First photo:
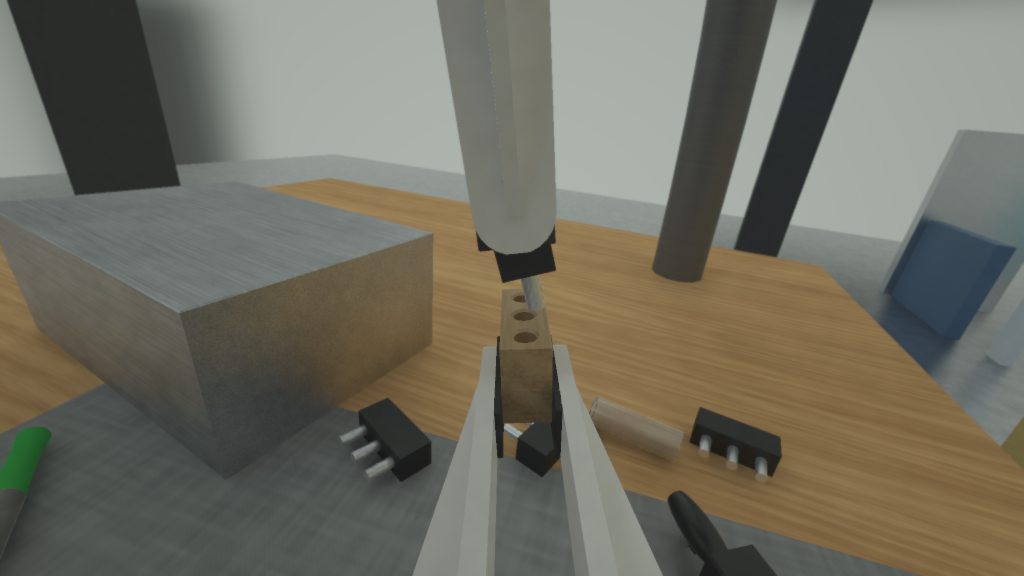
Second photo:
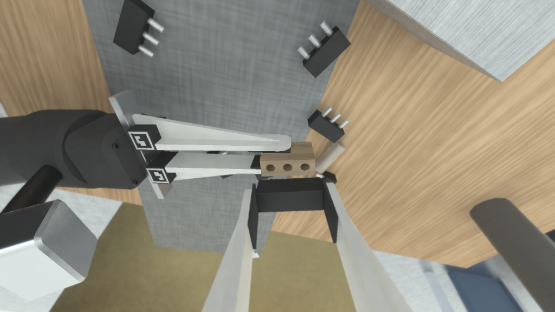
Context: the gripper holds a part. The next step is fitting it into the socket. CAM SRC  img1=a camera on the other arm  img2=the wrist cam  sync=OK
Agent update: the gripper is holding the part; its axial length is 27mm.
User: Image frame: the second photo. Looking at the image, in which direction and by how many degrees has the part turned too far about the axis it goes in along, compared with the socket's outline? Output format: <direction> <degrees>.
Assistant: counterclockwise 2.1

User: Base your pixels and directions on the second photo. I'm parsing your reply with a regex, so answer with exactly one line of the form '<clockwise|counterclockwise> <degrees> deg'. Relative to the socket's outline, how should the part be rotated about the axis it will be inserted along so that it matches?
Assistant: clockwise 2.1 deg

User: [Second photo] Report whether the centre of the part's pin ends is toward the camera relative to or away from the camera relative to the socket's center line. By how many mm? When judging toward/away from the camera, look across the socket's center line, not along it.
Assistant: Away, 3 mm

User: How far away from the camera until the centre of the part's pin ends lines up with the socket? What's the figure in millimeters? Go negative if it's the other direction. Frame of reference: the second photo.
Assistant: -3

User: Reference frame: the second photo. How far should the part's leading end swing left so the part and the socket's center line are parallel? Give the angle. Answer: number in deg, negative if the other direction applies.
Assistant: 1.1

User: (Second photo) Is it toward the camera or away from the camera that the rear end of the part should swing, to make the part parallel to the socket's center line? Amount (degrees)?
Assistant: Away, 11.4°

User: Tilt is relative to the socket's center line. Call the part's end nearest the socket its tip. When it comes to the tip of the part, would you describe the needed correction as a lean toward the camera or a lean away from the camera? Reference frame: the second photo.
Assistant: Toward
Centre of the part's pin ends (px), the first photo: (532, 287)
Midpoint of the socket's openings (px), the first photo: (523, 314)
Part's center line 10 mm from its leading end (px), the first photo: (525, 255)
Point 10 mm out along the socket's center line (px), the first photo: (523, 283)
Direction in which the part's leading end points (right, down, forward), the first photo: [0.23, 0.88, 0.41]
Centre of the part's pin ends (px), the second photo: (289, 178)
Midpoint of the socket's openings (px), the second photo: (287, 168)
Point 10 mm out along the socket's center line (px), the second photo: (287, 177)
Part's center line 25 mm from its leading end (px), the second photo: (289, 200)
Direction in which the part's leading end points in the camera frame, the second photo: [0.05, -0.39, 0.92]
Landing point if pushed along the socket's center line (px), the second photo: (289, 171)
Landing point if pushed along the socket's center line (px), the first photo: (532, 312)
